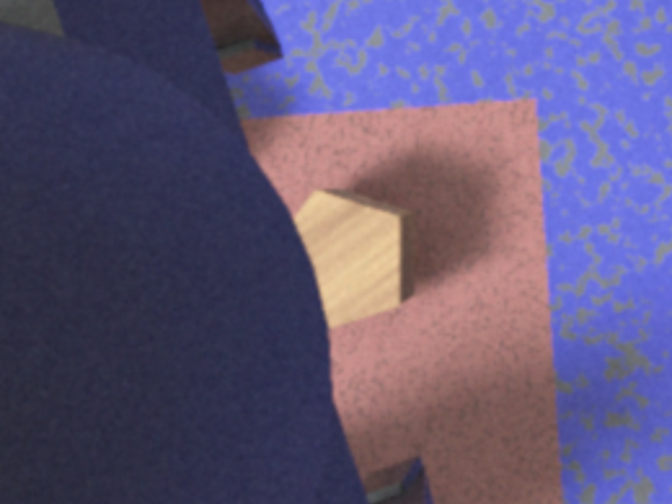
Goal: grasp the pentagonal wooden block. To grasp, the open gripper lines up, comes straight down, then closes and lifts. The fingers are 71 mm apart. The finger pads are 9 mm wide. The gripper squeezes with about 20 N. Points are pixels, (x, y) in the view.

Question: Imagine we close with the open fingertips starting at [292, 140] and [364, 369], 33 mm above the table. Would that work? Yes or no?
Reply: No
